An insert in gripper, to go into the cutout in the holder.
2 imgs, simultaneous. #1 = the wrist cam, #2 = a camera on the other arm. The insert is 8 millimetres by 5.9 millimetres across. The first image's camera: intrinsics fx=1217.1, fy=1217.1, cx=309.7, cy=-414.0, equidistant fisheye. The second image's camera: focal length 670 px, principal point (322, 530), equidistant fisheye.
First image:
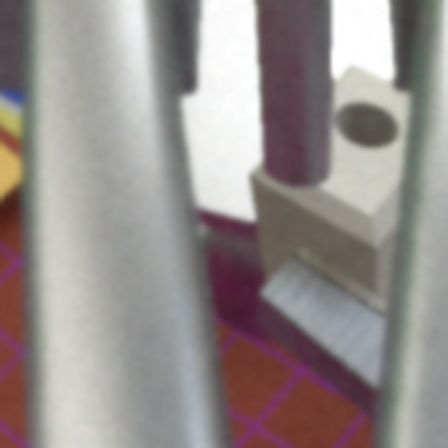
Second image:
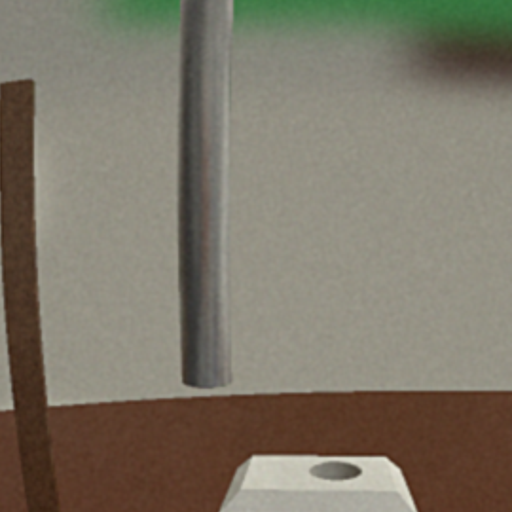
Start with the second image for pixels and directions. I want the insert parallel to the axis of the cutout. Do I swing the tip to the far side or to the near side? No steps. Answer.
near side

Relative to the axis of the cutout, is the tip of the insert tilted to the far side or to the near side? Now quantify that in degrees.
far side, 3°

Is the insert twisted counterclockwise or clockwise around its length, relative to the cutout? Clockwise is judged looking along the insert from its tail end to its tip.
counterclockwise

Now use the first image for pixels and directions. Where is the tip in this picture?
(296, 166)

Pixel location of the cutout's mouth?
(366, 124)

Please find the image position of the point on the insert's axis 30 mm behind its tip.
(293, 2)

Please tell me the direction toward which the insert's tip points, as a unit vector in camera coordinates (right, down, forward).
[0.00, 0.85, 0.52]

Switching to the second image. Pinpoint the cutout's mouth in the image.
(335, 470)

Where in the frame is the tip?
(206, 381)

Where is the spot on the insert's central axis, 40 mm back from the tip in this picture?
(205, 47)

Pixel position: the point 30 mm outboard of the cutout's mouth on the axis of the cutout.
(338, 224)

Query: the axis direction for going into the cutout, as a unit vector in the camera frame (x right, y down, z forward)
[-0.01, 0.93, 0.36]

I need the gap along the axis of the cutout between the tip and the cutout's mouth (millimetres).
11 mm

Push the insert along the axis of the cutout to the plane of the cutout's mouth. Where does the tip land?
(210, 472)

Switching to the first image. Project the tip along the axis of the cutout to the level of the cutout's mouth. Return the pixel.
(302, 215)
